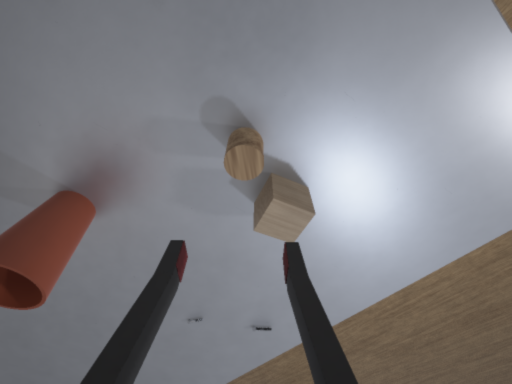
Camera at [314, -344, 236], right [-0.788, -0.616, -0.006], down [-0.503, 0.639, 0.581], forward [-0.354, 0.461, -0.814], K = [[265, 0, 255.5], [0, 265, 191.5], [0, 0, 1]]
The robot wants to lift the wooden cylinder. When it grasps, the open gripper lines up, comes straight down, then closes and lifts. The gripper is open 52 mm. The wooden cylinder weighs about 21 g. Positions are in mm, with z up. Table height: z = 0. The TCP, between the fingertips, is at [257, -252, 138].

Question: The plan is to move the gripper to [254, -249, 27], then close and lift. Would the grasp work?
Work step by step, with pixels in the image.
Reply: Open fingertips: [215, 157] and [274, 158]
Their height above the table: 27 mm
Way in: clear.
The fingers overlap it by 11 mm from their tips.
Width at the pads: 33 mm
Once gripped, the pads press on it head-on.
Weight: about 21 g
Center of mass: [244, 153], 1 mm horizontally from the middle of where it's gripped
The pads can hold that.
Answer: Yes
